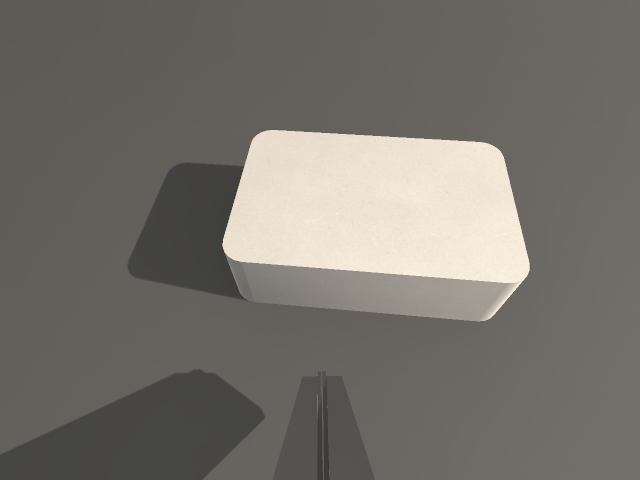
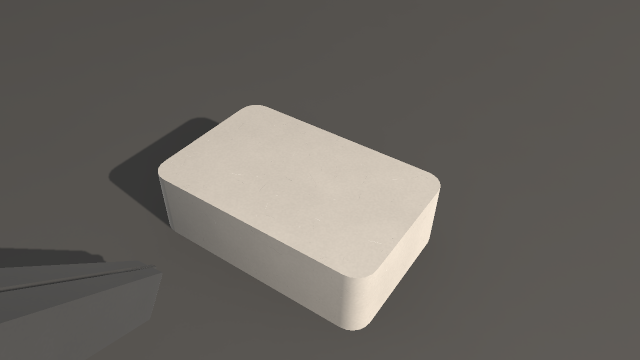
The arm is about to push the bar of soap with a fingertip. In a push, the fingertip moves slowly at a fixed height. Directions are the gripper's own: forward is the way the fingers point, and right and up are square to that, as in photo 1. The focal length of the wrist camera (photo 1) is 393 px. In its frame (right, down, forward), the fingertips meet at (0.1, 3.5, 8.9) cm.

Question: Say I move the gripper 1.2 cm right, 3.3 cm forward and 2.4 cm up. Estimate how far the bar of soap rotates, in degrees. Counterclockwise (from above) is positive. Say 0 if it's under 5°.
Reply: 0

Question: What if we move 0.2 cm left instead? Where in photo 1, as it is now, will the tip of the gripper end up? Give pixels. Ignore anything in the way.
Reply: (313, 395)

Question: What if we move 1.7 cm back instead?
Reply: (323, 460)
